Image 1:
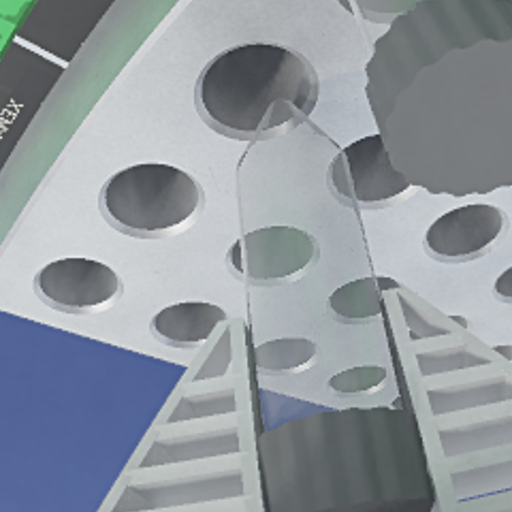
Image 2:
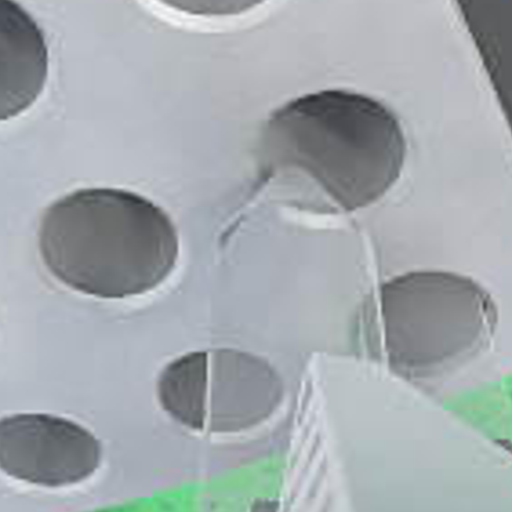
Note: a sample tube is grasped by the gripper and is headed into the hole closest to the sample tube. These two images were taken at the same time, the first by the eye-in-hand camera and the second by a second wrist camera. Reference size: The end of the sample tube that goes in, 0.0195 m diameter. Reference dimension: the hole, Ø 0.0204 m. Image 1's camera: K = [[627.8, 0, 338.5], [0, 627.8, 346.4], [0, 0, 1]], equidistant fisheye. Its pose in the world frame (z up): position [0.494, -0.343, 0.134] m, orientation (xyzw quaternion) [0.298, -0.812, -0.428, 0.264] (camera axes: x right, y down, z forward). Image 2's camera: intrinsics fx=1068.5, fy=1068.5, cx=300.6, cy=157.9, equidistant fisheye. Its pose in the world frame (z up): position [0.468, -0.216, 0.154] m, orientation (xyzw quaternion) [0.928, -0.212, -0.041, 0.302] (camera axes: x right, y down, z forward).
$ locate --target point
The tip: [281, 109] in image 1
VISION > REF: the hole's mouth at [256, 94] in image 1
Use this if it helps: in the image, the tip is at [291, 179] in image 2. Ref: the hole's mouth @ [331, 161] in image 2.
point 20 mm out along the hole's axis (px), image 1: [267, 165]
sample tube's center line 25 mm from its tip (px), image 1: [296, 205]
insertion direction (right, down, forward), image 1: [-0.17, -0.85, 0.49]
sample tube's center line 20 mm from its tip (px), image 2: [294, 276]
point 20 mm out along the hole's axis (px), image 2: [343, 259]
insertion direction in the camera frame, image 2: [-0.05, -0.58, 0.81]
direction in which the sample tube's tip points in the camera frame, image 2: [-0.03, -0.56, 0.83]
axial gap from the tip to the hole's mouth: 0.2 mm
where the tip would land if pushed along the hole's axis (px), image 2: [291, 178]
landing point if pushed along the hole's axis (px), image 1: [281, 108]

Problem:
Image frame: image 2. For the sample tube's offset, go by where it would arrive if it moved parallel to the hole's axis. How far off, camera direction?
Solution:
2.2 mm too far from the camera.

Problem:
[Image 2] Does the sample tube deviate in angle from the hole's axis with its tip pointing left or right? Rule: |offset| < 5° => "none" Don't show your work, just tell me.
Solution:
none

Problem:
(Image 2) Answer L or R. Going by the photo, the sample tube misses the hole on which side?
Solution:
L

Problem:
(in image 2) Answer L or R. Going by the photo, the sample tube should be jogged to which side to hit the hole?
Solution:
R

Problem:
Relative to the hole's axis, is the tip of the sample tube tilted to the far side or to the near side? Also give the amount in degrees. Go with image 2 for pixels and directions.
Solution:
1.4° to the far side
